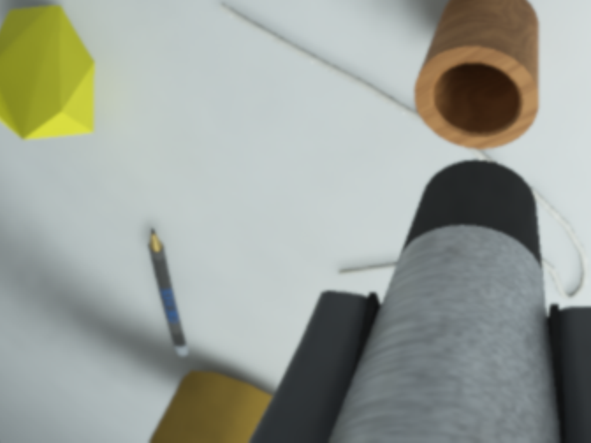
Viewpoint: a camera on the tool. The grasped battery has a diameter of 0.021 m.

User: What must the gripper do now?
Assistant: Tilt the grasped battery's rear end 16.6 degrees to the far side, pivoting on its tip. Shift the grasped battery 4.3 mm left and 5.4 mm to the far side. Then push it straight in.

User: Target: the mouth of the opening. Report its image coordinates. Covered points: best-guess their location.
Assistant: [475, 100]

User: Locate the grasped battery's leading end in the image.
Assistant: [478, 208]

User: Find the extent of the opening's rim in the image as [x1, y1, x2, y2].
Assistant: [432, 63, 519, 134]

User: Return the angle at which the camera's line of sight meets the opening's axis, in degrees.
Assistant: 33.0 degrees

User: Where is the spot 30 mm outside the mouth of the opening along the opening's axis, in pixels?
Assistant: [462, 173]

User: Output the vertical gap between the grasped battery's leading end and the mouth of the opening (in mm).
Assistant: 46.3 mm

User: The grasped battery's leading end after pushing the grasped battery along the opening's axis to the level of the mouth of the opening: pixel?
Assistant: [495, 85]
